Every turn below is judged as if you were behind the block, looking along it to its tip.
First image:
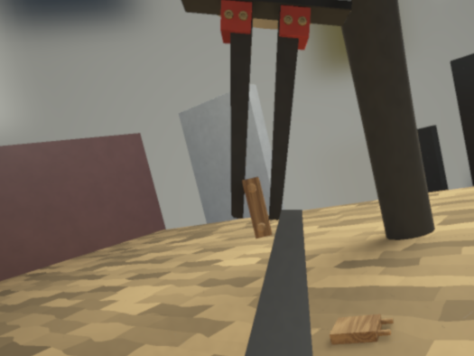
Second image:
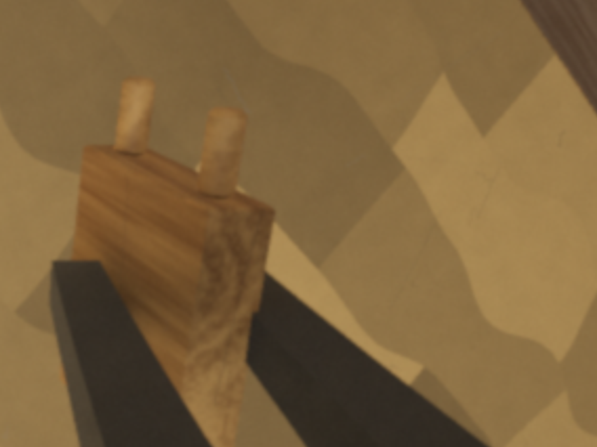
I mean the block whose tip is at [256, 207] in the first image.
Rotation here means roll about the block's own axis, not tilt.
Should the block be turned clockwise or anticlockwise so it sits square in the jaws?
anticlockwise
